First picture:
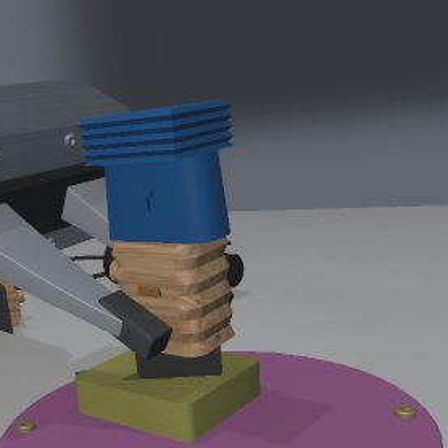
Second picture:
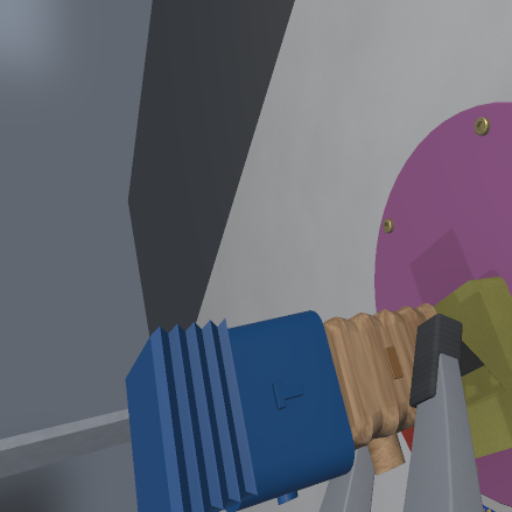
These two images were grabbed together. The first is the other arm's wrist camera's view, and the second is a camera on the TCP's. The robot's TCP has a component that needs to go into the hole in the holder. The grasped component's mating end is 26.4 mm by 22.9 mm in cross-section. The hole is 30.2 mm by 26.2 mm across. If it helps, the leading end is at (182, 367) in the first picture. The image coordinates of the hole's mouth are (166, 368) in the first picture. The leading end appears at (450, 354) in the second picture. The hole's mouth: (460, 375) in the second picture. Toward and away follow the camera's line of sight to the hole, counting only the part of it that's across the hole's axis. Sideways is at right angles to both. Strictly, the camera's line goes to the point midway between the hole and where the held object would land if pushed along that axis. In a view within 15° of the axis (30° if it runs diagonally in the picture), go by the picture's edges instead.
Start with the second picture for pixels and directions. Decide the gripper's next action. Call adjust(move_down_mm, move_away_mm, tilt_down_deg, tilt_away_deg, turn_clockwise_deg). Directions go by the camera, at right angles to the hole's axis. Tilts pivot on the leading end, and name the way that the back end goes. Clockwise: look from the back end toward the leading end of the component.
adjust(6.8, -0.6, 0, 3, 0)
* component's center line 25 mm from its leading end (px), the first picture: (174, 292)
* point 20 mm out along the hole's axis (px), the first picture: (161, 309)
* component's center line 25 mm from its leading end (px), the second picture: (383, 373)
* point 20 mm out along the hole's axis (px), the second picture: (407, 393)
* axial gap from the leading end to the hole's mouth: 1.4 mm
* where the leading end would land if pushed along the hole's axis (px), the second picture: (453, 353)
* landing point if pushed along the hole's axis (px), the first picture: (183, 371)
